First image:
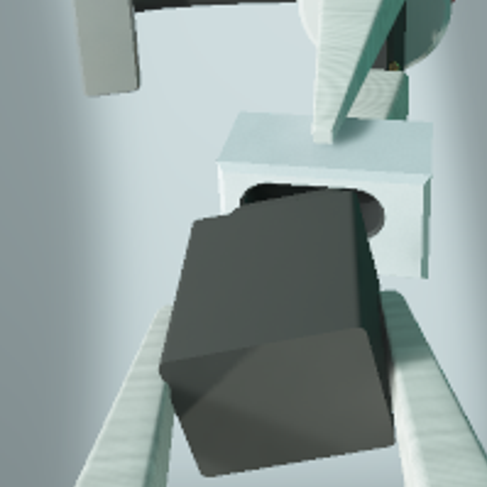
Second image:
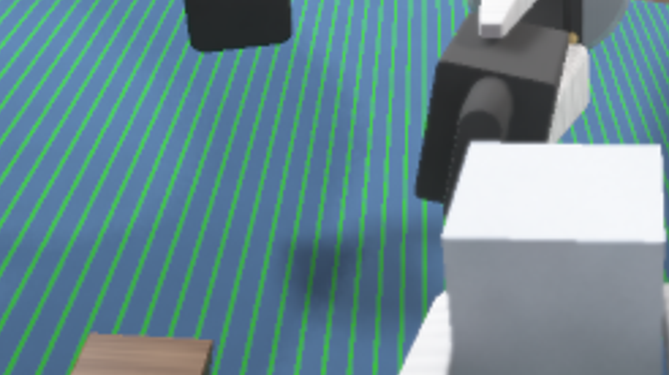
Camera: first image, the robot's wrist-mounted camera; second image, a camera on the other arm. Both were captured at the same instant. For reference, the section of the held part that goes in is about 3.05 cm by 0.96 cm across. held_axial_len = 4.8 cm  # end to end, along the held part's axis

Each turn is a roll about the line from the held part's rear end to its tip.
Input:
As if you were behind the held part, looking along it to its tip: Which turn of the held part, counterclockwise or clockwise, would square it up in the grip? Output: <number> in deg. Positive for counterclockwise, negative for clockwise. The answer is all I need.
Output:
-11.9

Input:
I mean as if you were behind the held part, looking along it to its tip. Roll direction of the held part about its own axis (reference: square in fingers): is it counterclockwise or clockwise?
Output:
Counterclockwise
